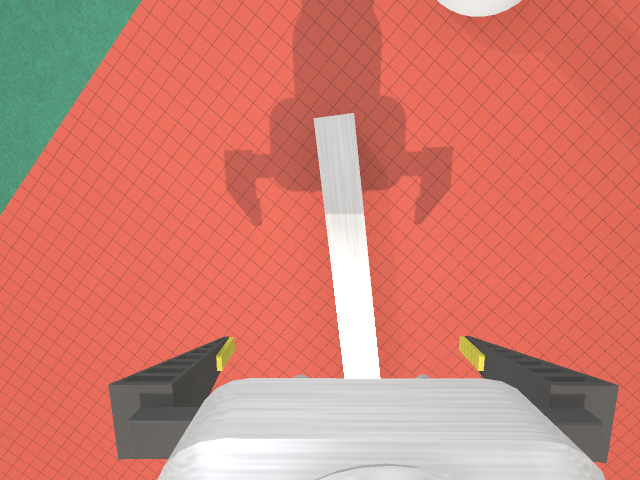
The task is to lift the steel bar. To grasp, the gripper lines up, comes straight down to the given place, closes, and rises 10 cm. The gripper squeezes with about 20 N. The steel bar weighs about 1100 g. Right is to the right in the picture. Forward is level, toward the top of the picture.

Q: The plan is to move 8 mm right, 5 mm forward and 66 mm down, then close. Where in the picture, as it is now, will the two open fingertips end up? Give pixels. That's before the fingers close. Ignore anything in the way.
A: (276, 289) and (423, 288)

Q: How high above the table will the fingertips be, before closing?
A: 8 mm

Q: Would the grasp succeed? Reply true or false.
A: true

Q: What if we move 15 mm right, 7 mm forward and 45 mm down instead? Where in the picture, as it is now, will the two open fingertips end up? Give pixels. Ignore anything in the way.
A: (280, 298) and (447, 297)

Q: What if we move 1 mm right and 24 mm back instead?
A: (238, 387) and (456, 387)

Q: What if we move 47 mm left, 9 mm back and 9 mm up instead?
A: (128, 371) and (363, 371)

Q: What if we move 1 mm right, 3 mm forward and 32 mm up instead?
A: (208, 382) and (509, 382)

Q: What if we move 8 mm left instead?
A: (219, 343) and (442, 342)

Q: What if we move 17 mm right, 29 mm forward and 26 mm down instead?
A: (277, 271) and (468, 270)

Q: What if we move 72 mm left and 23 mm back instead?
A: (97, 385) and (311, 385)

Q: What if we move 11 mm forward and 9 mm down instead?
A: (240, 313) and (451, 312)
